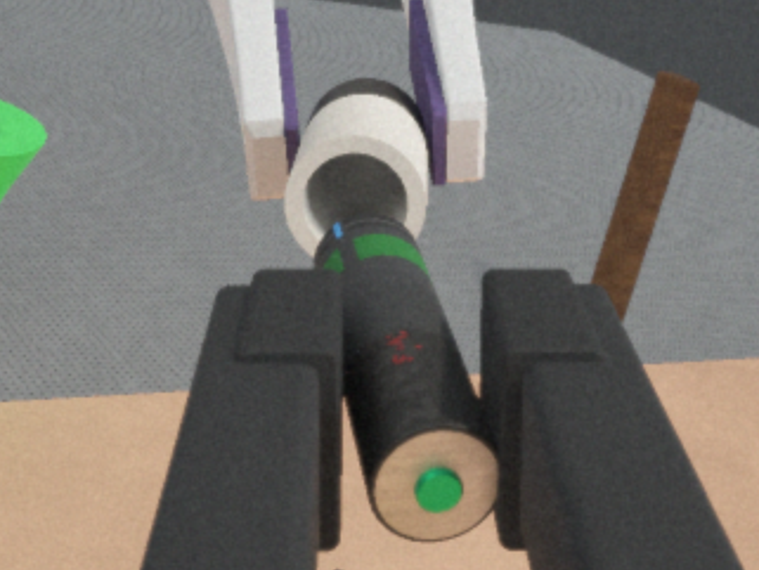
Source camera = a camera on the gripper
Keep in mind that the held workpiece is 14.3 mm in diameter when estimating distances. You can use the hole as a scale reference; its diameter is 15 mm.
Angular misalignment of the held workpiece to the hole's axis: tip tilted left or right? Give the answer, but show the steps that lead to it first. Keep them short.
Tip at x=366, y=260
50 mm back along its center line: x=437, y=486
If it were straight, that would be at x=344, y=427
The difference has a component of 102.1 px right
At about 9.94 px/mm, that's 102.1 / 9.94 = 10.3 mm
Its back end leans asin(10.3 / 50) = 12° that way, so its tip points left
Final answer: Left
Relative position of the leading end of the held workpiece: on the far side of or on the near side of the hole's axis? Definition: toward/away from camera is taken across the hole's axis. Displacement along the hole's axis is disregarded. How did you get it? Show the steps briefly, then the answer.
Tip at x=366, y=260, hole at x=355, y=204
Gap along the axis ≈ 13.5 mm
Pushed straight in, it lands at x=370, y=229
Its miss has a component of 22.5 px to the far side
Scale that way ≈ 6.75 px/mm
Offset = 22.5 / 6.75 = 3.3 mm
Final answer: Far side
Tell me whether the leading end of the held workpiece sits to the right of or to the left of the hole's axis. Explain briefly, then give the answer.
Tip at x=366, y=260, hole at x=355, y=204
Gap along the axis ≈ 13.5 mm
Pushed straight in, it lands at x=370, y=229
Its miss has a component of 18.5 px right
Scale that way ≈ 7.05 px/mm
Offset = 18.5 / 7.05 = 2.6 mm
Final answer: Right
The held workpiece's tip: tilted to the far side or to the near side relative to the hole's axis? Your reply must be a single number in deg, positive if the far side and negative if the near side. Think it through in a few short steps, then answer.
Tip at x=366, y=260
50 mm back along its center line: x=437, y=486
If it were straight, that would be at x=344, y=427
The difference has a component of 50.2 px to the far side
At about 9.19 px/mm, that's 50.2 / 9.19 = 5.5 mm
Its back end leans asin(5.5 / 50) = 6° that way, so its tip points to the near side
Final answer: -6
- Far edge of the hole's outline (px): x=347, y=253
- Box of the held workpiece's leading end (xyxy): [313, 212, 418, 308]
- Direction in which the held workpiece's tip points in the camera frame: [-0.16, -0.34, 0.93]
